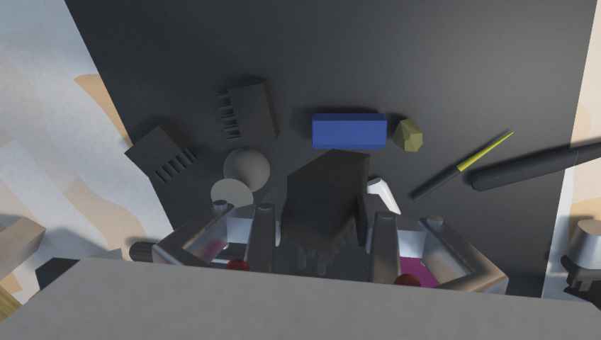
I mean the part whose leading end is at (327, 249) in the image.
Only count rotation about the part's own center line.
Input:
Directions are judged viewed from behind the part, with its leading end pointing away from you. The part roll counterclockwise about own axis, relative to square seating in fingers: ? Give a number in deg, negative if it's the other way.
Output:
-21

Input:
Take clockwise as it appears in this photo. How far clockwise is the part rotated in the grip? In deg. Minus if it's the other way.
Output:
21

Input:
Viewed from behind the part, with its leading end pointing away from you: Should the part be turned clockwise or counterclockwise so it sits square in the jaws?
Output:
Counterclockwise

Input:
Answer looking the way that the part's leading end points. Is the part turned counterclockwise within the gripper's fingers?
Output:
No
